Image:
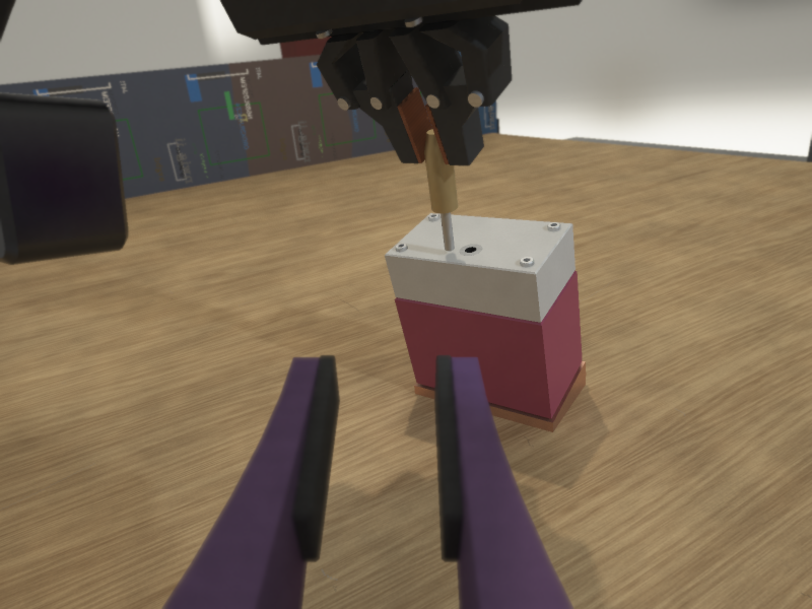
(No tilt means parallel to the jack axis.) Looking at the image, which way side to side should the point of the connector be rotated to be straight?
Right
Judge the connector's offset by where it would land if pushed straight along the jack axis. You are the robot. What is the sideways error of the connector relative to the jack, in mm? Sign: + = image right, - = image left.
-8 mm
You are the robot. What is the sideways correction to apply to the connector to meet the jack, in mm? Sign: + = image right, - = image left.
+8 mm
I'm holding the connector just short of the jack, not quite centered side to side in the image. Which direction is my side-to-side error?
Leftward.
